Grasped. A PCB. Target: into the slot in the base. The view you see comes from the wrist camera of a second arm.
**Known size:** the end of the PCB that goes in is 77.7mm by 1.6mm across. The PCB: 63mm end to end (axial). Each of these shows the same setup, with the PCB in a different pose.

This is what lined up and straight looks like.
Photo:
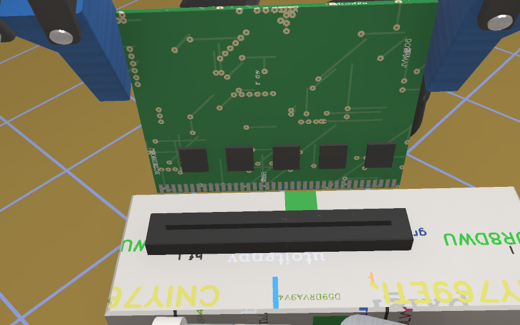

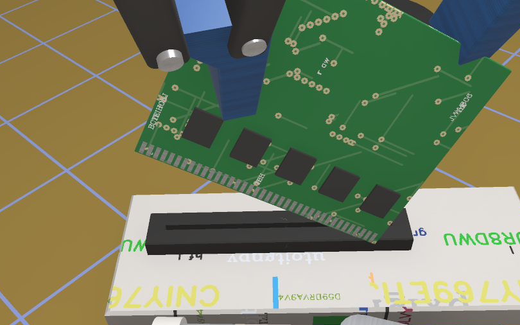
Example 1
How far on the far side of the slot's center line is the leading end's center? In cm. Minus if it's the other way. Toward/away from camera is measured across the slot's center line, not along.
-1.5

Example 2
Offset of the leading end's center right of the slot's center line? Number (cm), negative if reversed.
-0.5
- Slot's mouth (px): (277, 225)
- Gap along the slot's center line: 2.8 cm

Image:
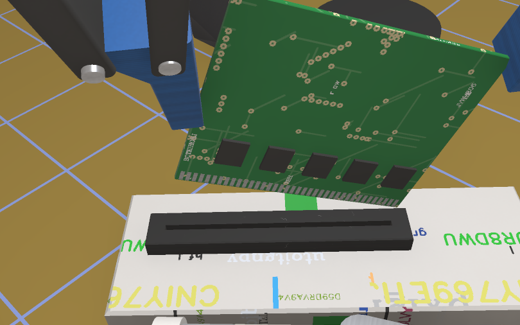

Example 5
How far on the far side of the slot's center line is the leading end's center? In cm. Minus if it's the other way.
0.0

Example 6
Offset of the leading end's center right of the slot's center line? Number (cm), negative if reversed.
0.5
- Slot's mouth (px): (277, 225)
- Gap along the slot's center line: 1.6 cm

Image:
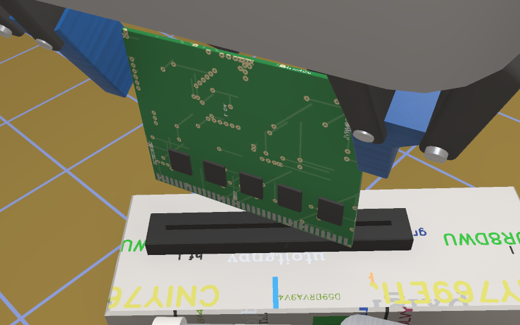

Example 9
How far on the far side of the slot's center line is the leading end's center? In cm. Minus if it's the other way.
0.8

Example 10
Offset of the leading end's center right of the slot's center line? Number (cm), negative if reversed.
-1.0
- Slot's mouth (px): (277, 225)
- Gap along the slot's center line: 0.0 cm

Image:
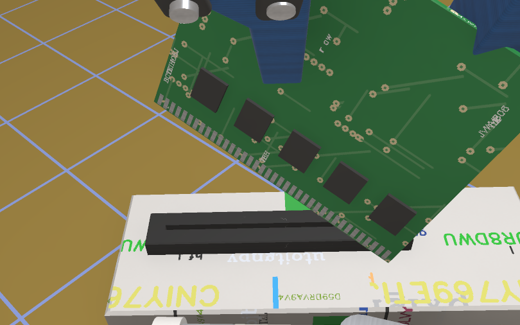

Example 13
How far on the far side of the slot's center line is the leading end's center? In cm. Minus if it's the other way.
-1.7

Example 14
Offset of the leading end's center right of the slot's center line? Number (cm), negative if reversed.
-0.2
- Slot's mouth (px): (277, 225)
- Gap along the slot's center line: 3.9 cm
